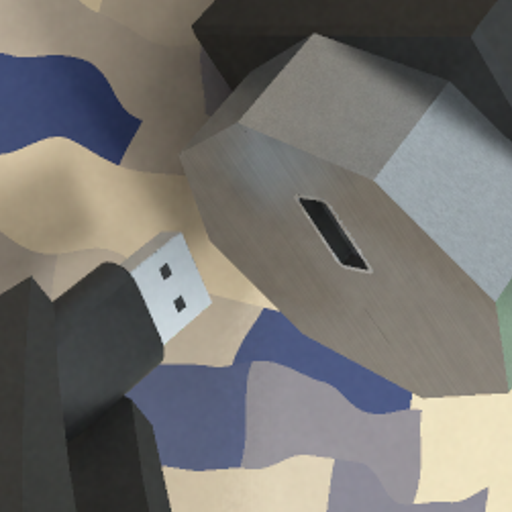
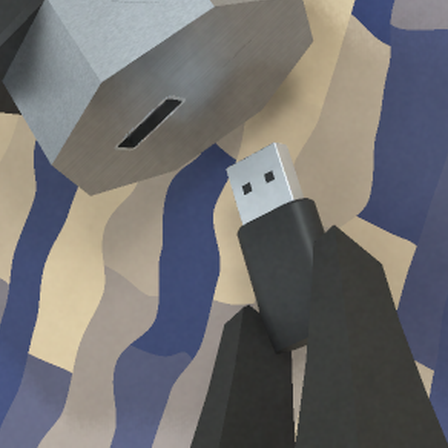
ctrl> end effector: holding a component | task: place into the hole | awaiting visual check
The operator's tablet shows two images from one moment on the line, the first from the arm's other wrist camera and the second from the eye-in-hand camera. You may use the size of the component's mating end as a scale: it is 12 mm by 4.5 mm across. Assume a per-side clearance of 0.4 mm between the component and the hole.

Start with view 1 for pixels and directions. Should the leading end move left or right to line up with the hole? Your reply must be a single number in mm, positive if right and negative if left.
12.8
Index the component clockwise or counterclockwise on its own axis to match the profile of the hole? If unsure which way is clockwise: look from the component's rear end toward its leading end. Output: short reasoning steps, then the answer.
Across its leading end, its midline runs from x=171, y=230 to x=202, y=302
Matched to the hole, that would run from x=173, y=230 to x=201, y=301
So it's rolled about 3° counterclockwise
Answer: Clockwise
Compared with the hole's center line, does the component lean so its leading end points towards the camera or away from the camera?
Away
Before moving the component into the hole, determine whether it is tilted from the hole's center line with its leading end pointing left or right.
Right
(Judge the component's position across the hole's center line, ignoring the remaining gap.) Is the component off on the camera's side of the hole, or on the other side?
the other side
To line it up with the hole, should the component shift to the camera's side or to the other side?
the camera's side
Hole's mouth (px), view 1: x=333, y=233
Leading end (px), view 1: x=187, y=266
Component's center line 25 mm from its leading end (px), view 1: x=70, y=363
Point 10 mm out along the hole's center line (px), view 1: x=291, y=289
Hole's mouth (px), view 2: x=150, y=123
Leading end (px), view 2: x=256, y=156
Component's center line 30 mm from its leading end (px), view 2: x=304, y=310
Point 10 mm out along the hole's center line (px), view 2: x=180, y=169
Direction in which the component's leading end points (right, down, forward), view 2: [-0.31, -0.84, 0.45]
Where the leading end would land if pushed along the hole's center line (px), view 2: x=232, y=122
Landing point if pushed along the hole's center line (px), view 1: x=221, y=225
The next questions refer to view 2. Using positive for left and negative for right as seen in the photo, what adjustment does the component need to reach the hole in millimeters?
+12.4 mm
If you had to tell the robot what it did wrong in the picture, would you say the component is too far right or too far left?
I'd say it's too far right.
